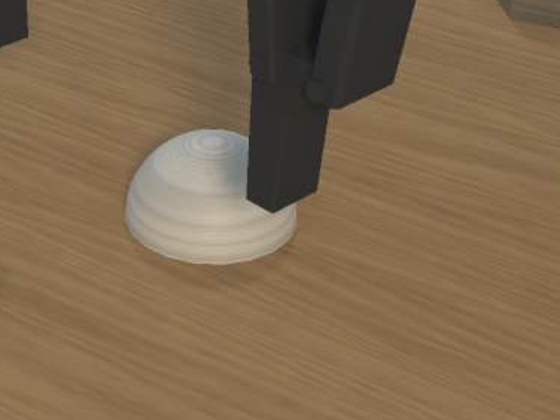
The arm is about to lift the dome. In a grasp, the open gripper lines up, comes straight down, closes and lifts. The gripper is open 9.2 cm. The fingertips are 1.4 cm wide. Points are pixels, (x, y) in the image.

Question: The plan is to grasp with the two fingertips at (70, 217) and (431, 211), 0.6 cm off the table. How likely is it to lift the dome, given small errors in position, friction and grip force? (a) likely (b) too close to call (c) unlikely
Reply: a
